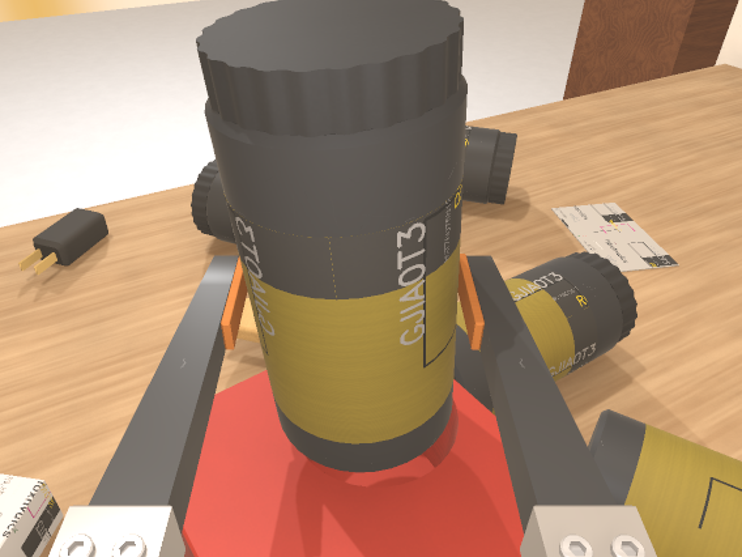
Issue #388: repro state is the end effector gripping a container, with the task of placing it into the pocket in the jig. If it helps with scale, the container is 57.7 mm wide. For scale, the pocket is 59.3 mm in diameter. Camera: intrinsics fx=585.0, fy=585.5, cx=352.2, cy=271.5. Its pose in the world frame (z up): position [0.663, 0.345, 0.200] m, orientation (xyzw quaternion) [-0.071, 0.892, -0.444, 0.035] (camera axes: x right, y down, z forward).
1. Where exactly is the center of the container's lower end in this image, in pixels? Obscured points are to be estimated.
x=364, y=398

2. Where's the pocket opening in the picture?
x=374, y=412

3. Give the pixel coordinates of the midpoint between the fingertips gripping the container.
x=352, y=265

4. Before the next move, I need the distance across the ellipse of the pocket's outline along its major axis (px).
168 px

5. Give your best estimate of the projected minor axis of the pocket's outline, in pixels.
133 px

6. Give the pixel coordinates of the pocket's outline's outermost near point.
x=372, y=487

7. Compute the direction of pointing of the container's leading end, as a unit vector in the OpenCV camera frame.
[0.07, 0.78, 0.62]

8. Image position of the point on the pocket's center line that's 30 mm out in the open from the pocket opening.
x=376, y=351

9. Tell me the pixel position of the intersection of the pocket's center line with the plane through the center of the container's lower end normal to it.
x=375, y=385

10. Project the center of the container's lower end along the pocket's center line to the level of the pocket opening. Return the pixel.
x=364, y=425

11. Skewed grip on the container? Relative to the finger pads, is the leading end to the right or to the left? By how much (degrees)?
right, 4°

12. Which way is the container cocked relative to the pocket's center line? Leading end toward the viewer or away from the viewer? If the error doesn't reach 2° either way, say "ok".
ok

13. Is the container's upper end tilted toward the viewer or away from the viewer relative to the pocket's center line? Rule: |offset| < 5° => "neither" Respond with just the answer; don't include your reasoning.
neither

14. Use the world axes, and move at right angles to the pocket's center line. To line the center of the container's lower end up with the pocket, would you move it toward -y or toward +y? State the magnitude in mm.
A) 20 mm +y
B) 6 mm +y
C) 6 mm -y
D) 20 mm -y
C

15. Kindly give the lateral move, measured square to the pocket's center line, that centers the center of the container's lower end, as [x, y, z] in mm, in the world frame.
[-2.7, -6.3, 0.0]

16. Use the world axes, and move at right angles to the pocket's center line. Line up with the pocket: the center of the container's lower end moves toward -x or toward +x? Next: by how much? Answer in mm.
-x, 3 mm

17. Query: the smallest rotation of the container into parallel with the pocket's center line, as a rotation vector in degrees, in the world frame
[2, -4, 0]

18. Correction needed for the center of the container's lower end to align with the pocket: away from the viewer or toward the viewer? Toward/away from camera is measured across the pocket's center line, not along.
away

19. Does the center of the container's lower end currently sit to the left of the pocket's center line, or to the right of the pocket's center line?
left

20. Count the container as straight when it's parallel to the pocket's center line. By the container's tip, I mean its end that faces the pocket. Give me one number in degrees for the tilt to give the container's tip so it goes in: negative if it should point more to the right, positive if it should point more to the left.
+4°

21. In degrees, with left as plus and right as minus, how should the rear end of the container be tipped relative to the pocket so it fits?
-4°
